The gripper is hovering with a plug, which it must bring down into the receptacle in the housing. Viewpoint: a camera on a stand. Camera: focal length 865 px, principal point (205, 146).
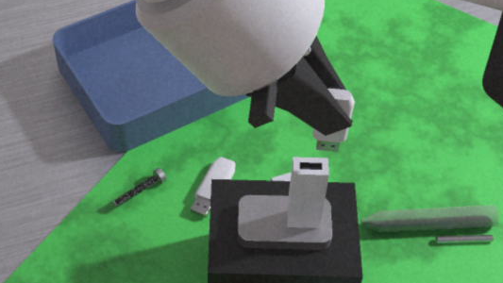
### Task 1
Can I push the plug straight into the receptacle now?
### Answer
Not yet. Swing the plug's upper end 6° away from the viewer, pivoting on its leading end. Roll it 6° anticlockwise, as seen from its upper end. Shift the plug 6.9 mm to the left and 3.9 mm toward the viewer. Then slide it straight in.

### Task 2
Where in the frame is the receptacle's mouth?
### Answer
(311, 166)

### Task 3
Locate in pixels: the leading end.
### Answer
(327, 147)

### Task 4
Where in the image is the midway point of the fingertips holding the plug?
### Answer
(339, 118)

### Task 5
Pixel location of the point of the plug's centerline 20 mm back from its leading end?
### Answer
(331, 127)

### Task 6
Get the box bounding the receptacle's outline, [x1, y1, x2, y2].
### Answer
[299, 162, 322, 169]

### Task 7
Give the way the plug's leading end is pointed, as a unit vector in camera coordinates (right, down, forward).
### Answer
[0.02, 0.53, 0.85]

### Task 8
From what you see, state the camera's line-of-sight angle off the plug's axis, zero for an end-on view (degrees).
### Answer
32

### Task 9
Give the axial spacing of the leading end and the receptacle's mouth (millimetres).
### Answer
13.1

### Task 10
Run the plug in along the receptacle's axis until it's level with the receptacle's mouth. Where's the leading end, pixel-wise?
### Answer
(324, 162)

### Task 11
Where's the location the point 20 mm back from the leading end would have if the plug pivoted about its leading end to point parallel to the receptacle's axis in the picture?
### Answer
(331, 123)
